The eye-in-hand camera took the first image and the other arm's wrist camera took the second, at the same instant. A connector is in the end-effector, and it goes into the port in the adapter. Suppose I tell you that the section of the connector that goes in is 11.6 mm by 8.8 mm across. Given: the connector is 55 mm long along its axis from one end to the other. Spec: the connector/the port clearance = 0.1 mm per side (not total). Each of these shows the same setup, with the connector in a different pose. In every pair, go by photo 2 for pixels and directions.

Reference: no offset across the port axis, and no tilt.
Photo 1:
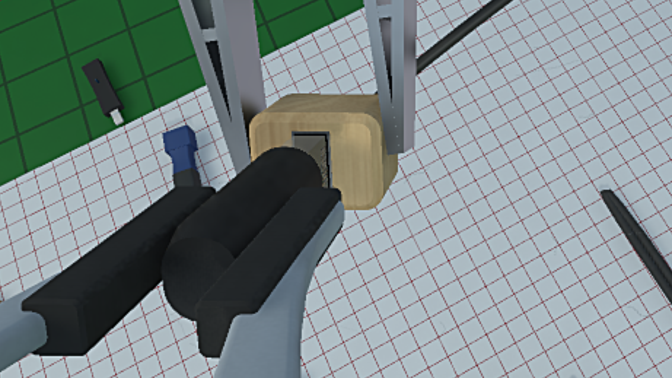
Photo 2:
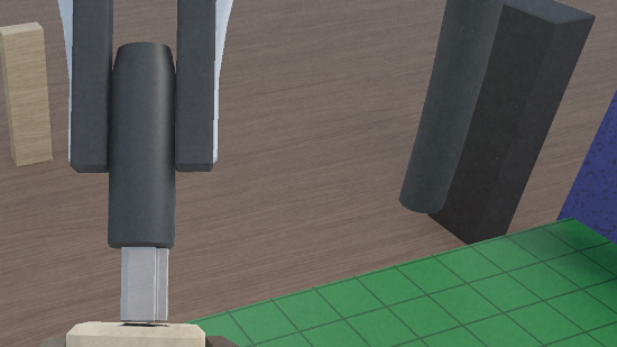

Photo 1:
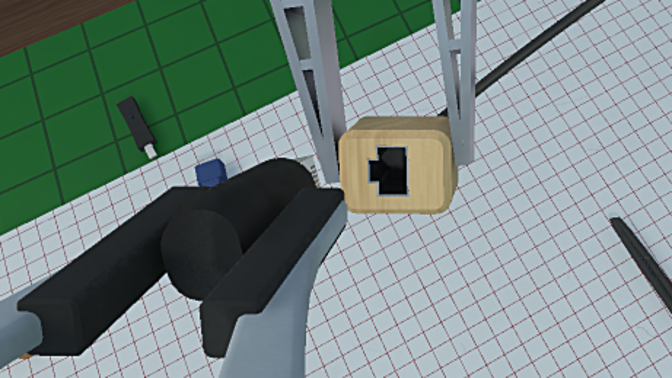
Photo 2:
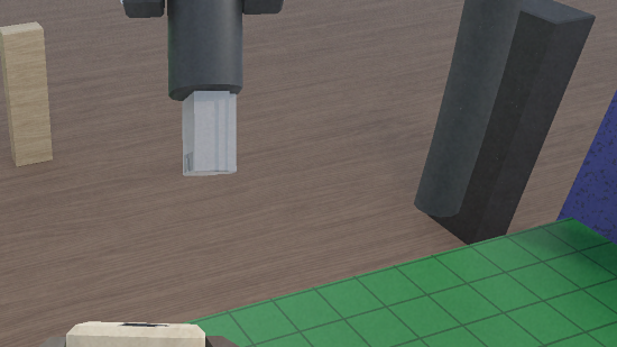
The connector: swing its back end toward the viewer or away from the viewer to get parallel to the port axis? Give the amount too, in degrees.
away, 6 deg
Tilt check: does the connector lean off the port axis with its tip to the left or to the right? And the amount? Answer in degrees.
right, 2 deg
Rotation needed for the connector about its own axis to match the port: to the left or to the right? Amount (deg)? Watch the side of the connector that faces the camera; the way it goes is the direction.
left, 13 deg
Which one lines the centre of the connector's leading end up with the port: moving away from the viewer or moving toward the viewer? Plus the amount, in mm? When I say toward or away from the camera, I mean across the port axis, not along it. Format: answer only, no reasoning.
away, 5.9 mm
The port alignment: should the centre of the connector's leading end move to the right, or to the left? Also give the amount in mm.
left, 12.5 mm
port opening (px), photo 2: [139, 325]
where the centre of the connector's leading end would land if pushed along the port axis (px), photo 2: [202, 327]
